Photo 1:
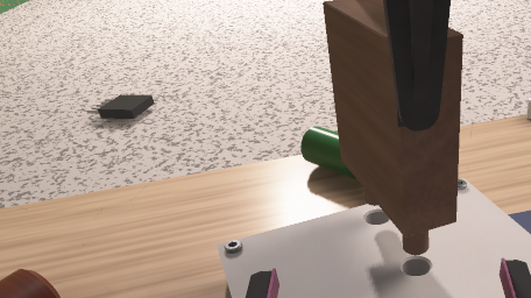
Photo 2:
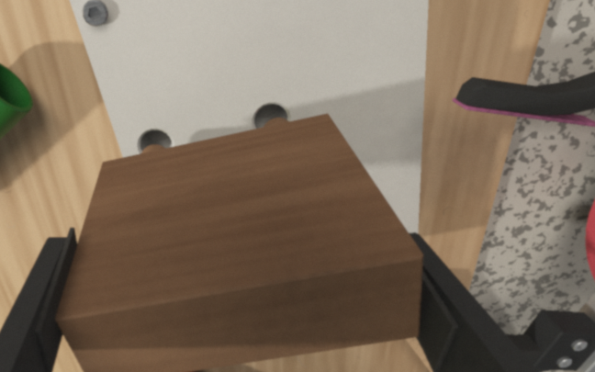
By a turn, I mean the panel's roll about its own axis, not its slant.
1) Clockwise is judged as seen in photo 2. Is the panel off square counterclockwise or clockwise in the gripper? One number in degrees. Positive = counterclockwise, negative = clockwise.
+12
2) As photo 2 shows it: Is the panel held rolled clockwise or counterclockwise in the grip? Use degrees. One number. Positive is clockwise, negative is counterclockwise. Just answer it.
-12
